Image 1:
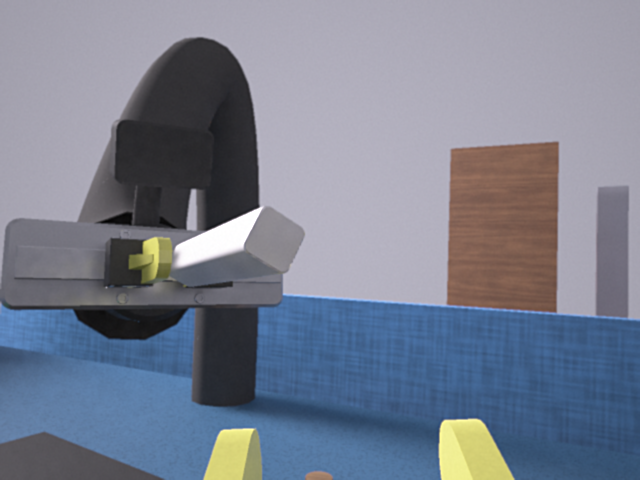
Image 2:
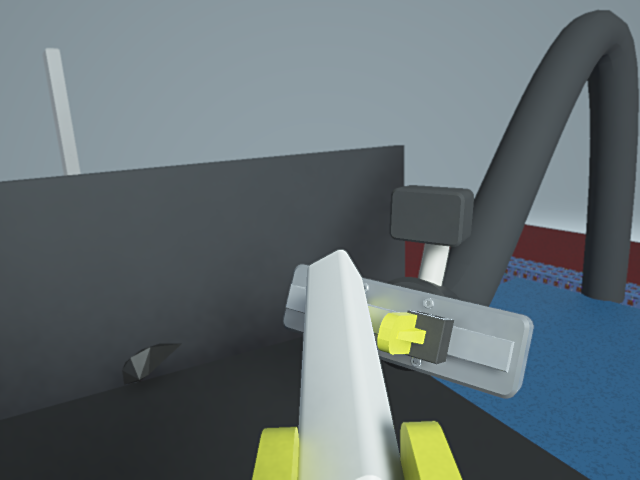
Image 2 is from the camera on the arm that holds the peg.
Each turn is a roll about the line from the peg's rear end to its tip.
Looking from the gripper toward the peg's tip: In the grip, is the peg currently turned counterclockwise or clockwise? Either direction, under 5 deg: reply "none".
counterclockwise
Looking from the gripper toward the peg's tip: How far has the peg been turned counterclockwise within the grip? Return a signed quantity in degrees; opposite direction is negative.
27
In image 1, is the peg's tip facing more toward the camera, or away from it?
toward
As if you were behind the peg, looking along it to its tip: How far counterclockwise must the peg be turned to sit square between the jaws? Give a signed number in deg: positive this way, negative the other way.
-27
